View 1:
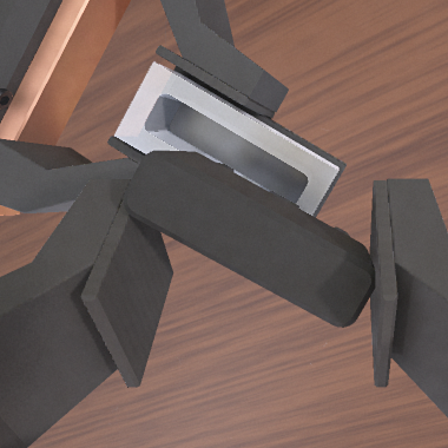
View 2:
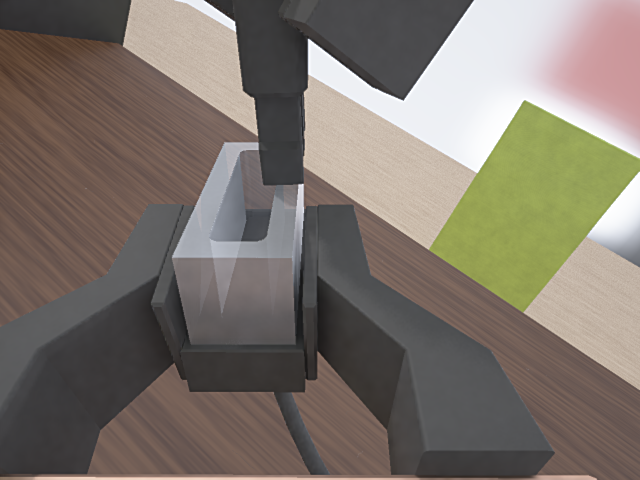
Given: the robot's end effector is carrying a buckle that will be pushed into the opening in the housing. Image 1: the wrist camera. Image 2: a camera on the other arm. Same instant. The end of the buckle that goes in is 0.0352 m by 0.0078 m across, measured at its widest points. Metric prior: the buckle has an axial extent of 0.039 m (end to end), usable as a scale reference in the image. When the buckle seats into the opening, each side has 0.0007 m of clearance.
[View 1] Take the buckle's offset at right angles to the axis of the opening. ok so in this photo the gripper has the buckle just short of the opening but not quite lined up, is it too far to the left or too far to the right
too far to the right
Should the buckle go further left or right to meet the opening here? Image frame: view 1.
left
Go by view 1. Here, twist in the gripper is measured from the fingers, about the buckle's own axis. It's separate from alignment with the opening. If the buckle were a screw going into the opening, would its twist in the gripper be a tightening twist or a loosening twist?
It would be a tightening twist of 29 degrees.
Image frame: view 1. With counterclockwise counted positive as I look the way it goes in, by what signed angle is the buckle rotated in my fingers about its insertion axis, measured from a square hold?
-29°
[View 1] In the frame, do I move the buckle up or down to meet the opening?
up
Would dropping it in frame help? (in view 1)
No
